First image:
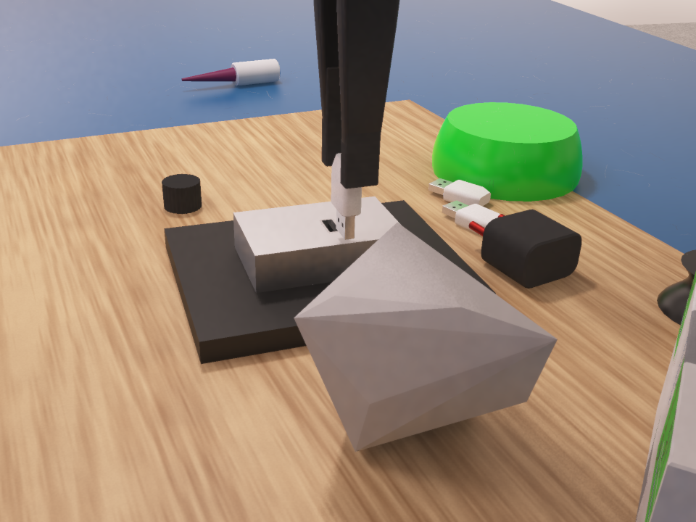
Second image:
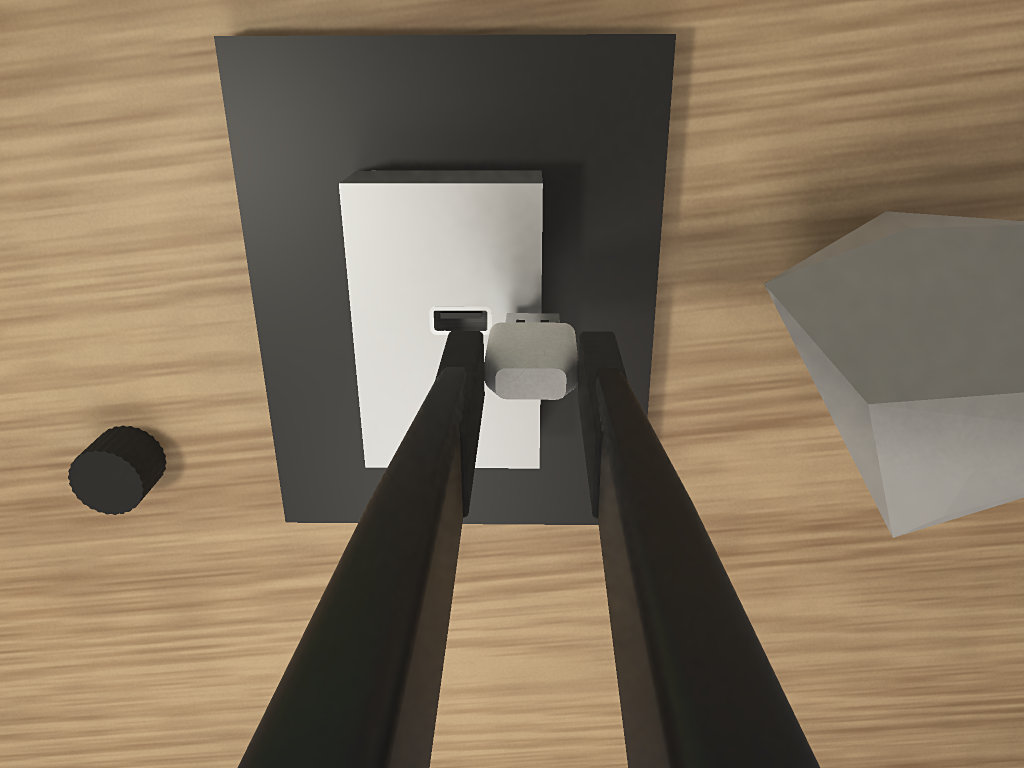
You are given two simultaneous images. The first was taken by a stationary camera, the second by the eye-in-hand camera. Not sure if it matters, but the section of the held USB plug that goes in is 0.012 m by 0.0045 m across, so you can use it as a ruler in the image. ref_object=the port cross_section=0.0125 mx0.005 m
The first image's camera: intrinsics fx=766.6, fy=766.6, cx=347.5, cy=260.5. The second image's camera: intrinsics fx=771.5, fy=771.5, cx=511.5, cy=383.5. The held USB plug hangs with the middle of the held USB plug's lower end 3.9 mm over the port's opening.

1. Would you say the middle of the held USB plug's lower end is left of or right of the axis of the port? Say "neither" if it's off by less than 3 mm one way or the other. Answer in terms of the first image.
Right

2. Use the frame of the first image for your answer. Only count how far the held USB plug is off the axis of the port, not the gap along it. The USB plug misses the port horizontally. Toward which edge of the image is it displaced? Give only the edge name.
right

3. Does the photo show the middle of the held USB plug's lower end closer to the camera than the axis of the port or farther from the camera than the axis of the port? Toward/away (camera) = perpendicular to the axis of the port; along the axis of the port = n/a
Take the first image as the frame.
Closer

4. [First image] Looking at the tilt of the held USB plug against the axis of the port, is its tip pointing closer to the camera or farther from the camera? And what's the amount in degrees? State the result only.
Closer, 0.8°

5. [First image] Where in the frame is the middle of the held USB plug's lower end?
[345, 233]

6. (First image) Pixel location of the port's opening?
[330, 225]

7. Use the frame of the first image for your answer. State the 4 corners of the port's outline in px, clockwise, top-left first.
[321, 220], [331, 219], [340, 230], [329, 232]

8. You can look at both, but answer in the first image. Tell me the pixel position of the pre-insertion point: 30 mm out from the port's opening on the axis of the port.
[332, 163]

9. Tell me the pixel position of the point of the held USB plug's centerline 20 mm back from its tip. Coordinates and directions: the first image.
[346, 191]

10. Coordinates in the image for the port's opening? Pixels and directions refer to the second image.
[460, 320]

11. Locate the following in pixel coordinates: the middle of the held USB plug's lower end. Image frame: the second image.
[532, 322]

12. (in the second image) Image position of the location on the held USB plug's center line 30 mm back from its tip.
[531, 374]

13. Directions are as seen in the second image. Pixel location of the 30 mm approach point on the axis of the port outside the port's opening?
[448, 371]

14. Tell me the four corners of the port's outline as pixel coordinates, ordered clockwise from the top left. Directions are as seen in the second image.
[433, 310], [487, 310], [487, 330], [434, 330]

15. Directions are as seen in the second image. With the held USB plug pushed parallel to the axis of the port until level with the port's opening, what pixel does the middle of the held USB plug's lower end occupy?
[532, 316]

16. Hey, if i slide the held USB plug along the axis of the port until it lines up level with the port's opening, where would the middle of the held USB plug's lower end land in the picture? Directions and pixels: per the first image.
[344, 241]
